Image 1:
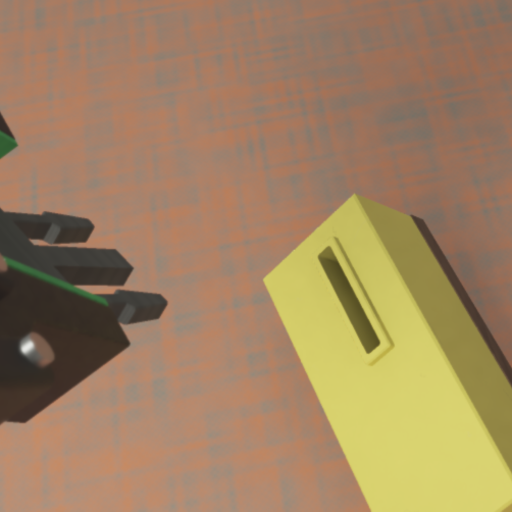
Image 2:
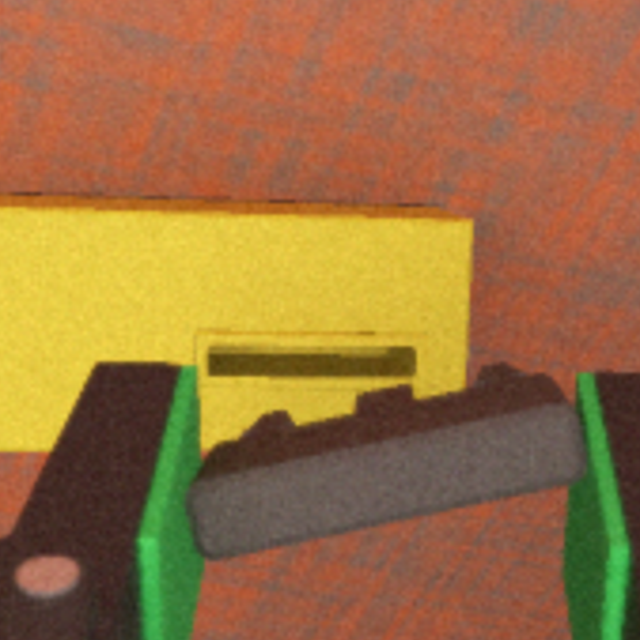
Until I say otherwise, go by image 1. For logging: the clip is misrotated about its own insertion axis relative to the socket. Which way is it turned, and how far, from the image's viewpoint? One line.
counterclockwise 14.6 degrees
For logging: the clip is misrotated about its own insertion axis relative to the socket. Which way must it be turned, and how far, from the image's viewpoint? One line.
clockwise 14.6 degrees
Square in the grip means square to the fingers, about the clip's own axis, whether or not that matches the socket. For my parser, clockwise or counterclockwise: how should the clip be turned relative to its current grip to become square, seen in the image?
clockwise
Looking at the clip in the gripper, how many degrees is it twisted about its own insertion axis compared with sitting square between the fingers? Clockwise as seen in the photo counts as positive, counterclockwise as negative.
-13.6°
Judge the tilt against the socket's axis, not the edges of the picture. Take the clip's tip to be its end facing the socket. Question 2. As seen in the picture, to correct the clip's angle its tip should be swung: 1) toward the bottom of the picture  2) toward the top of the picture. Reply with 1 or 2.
1
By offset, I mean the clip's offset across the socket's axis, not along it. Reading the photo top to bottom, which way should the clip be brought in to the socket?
Toward the top
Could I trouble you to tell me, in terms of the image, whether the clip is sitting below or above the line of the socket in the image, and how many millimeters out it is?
Below, 6.2 mm
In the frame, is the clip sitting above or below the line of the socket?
Below
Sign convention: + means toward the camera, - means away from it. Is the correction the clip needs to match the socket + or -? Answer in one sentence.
The correction is +.
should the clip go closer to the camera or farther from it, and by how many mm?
closer to the camera, 2.7 mm
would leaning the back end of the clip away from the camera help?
yes
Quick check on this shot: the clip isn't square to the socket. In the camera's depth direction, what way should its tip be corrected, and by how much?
Toward the camera, 7.5°
